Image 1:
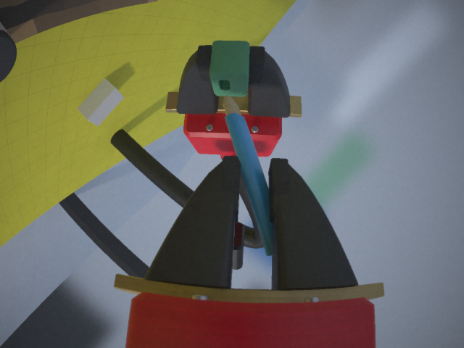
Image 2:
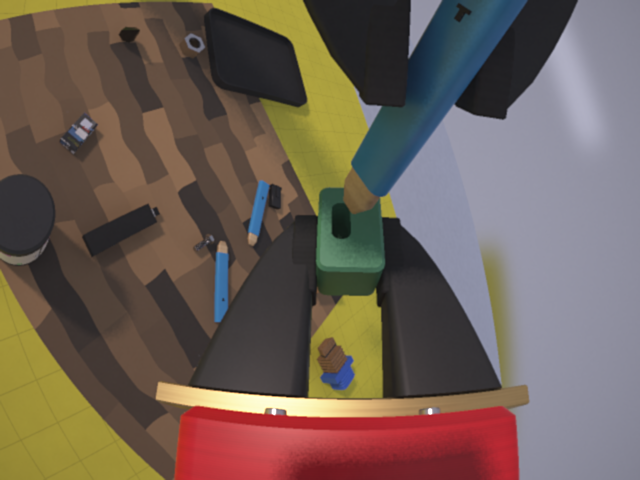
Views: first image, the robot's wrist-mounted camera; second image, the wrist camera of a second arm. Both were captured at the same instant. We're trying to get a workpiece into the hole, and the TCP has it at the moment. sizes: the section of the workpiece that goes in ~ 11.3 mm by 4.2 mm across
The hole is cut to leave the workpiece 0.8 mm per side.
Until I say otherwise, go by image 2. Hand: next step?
Swing the workpiece's tail end 19° left and 8° to the near side, pivoting on its tip. Twist it 30° clockwise, as seen from its tail end. Move the workpiece 2.2 mm left. Then guide it straight in.
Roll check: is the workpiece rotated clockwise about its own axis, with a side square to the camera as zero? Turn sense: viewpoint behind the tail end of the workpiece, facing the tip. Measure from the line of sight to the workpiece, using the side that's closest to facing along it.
yes
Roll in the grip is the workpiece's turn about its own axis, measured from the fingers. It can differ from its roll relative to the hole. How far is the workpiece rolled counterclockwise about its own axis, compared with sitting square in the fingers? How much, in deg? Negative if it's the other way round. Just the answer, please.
31
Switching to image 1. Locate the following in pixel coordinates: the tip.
[228, 97]
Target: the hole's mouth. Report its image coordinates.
[224, 85]
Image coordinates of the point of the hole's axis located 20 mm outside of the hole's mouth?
[222, 120]
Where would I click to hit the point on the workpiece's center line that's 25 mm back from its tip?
[242, 139]
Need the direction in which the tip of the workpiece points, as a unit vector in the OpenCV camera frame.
[-0.29, -0.94, 0.18]
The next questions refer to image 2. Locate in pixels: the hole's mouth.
[341, 220]
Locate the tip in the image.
[350, 206]
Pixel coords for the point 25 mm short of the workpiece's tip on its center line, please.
[392, 141]
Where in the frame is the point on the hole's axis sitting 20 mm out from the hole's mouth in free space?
[344, 177]
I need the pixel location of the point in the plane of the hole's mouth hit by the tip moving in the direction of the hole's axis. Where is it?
[348, 219]
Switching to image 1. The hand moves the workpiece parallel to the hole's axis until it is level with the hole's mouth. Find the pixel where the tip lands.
[228, 85]
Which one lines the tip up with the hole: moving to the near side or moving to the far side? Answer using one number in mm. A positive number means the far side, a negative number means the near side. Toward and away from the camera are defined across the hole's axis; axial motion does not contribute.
0.4
